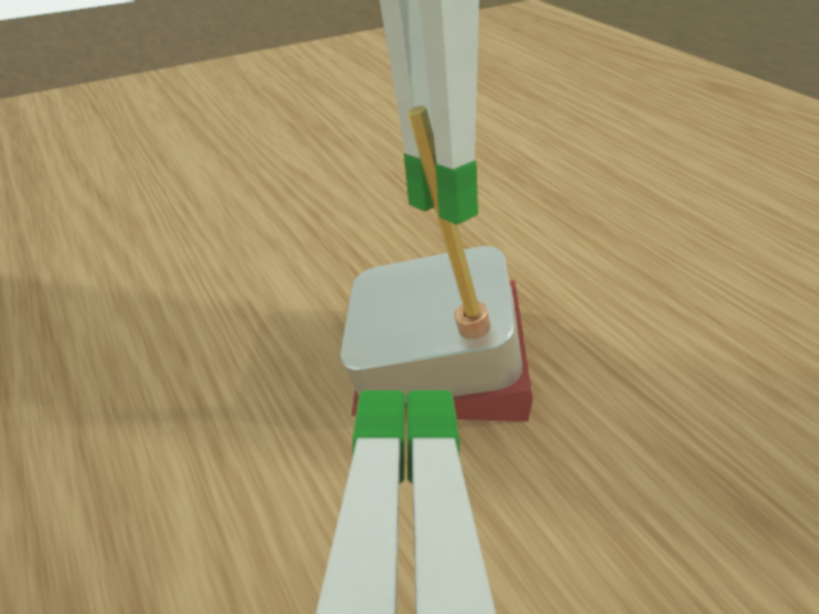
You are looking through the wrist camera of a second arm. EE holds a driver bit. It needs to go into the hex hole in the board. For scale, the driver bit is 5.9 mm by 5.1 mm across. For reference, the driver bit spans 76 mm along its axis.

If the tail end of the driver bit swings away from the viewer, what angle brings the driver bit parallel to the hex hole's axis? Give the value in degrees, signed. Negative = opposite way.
-2

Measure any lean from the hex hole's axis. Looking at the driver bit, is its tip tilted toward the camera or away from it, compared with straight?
toward

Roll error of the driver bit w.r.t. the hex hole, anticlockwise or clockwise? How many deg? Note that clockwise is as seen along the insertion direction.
Can't tell exactly from this view: somewhere between 1° anticlockwise and 30° anticlockwise. A closer look or another angle would help.

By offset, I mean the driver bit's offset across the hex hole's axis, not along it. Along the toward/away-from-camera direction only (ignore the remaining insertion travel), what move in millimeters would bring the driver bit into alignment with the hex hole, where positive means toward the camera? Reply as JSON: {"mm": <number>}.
{"mm": -1.7}

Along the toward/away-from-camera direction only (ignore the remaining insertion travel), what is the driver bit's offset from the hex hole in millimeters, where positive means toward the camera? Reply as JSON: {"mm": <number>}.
{"mm": 1.7}
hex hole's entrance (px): (470, 311)
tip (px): (472, 312)
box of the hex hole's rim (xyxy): [462, 305, 477, 317]
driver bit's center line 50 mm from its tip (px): (439, 191)
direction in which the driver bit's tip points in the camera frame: [0.27, 0.74, 0.61]
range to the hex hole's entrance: 21.5 cm
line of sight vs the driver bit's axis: 50°
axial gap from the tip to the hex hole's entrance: 0.9 mm
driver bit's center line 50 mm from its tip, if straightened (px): (440, 193)
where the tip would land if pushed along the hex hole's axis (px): (472, 314)
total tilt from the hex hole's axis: 2°
